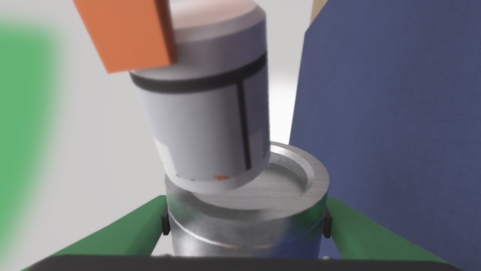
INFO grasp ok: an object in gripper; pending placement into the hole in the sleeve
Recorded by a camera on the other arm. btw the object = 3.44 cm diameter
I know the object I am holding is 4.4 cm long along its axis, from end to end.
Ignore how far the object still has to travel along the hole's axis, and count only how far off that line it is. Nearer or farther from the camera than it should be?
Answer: nearer
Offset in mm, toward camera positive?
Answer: 5.5 mm
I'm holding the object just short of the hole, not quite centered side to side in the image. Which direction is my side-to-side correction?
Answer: Rightward.
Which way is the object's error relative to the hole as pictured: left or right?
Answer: Left
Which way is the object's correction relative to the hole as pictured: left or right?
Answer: Right
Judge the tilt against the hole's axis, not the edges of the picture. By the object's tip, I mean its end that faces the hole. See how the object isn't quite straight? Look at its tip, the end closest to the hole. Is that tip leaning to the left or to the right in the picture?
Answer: Right
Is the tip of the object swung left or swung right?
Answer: It's swung right.
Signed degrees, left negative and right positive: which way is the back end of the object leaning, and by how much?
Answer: -6°
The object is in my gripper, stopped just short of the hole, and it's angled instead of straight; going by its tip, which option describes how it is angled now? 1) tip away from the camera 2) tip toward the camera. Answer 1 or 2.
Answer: 1
